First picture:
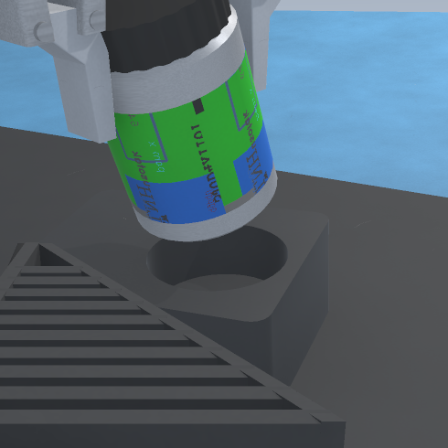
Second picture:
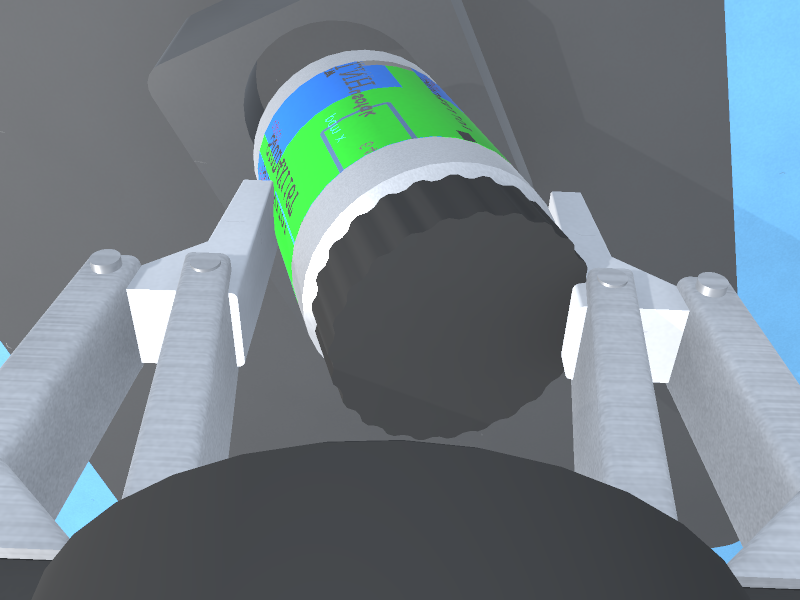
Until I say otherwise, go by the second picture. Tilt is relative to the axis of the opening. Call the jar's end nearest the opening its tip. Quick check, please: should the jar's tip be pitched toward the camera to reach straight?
Yes
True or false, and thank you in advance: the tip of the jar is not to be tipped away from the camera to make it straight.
True
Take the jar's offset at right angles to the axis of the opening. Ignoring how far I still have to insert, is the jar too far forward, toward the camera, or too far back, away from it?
It's too far forward.
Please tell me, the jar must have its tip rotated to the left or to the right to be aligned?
To the right.
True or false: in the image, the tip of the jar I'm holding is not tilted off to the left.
False
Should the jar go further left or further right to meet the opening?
left
